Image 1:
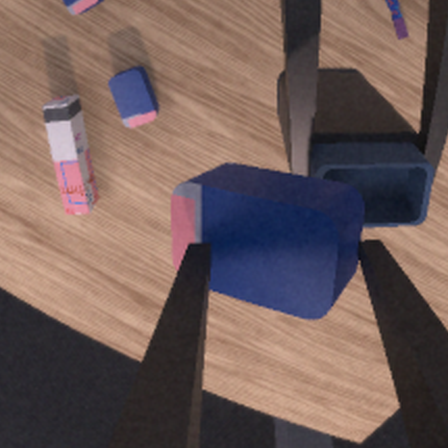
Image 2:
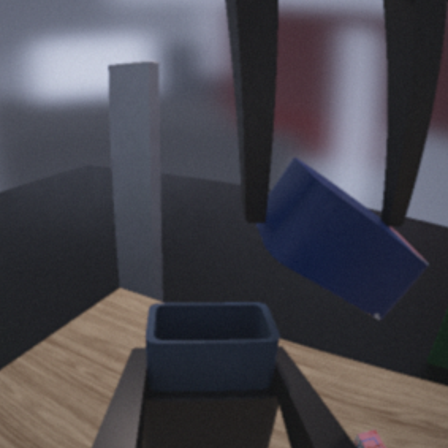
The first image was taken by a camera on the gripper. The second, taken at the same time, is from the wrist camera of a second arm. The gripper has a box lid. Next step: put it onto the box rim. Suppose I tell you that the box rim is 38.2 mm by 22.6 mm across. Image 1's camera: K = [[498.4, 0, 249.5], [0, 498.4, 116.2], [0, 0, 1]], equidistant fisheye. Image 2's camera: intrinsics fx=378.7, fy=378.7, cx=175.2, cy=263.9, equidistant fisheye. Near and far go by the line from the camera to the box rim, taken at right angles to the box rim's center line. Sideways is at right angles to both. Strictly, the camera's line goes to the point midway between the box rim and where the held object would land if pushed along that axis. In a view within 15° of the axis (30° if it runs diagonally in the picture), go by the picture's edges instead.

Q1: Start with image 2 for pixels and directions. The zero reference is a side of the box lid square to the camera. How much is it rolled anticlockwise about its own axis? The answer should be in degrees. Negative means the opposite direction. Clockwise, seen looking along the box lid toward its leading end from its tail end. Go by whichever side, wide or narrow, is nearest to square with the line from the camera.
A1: 33
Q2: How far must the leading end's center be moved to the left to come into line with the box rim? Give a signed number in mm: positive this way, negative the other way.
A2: 29.8
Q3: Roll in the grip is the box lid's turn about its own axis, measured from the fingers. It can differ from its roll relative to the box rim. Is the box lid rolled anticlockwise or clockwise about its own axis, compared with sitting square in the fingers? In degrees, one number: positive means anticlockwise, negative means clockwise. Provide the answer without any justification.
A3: -2
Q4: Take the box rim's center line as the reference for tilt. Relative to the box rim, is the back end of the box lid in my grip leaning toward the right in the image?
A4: Yes
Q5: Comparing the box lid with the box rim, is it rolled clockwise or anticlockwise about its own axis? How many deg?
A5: 0°
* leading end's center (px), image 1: (283, 221)
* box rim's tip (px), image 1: (374, 196)
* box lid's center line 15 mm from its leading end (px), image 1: (257, 242)
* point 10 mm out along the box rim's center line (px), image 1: (382, 212)
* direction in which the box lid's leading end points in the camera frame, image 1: [0.47, -0.16, 0.87]
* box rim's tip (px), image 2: (211, 321)
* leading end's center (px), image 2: (320, 267)
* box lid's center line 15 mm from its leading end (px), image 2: (352, 226)
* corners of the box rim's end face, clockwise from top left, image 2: (149, 302), (265, 302), (282, 341), (144, 343)
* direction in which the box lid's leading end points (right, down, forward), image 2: [-0.48, 0.75, 0.45]
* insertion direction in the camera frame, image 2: [0.00, 0.92, 0.40]
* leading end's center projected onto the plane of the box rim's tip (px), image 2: (310, 323)
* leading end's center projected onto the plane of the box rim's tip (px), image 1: (278, 190)
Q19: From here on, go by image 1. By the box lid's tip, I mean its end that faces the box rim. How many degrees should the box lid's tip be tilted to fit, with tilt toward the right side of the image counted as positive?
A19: -24°
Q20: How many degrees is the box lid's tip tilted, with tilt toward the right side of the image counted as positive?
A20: 24°
